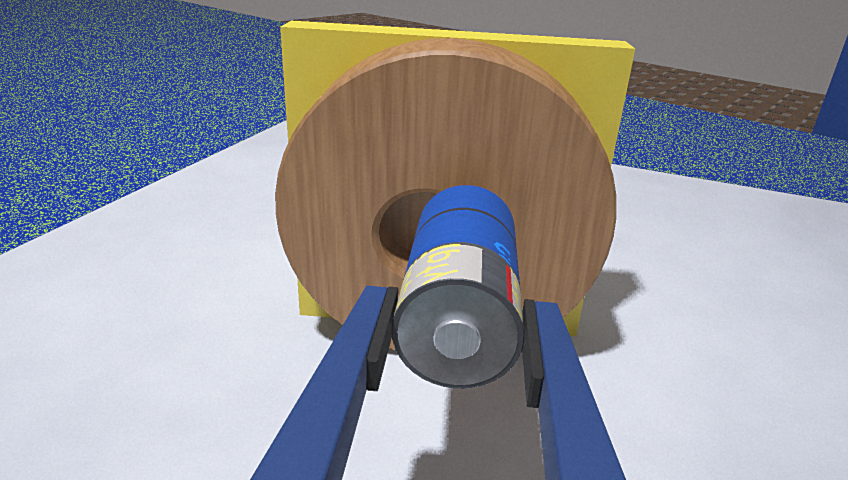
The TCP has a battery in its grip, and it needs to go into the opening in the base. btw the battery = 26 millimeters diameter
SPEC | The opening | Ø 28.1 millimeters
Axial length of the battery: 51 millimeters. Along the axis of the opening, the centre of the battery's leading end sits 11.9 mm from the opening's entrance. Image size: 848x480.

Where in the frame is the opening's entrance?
[424, 237]

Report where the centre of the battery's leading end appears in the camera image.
[466, 229]

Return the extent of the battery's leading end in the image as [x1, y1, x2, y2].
[419, 184, 514, 271]

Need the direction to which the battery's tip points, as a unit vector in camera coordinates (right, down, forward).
[0.09, -0.43, 0.90]

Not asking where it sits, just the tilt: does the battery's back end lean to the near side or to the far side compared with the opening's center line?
near side

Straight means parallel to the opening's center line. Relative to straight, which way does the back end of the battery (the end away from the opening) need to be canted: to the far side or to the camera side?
Far side

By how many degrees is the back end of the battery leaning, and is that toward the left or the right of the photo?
2°, toward the left.

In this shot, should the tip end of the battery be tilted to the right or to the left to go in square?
It should be tilted to the left.

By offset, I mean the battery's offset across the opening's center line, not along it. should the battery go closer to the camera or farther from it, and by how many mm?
farther from the camera, 10 mm

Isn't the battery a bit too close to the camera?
Yes
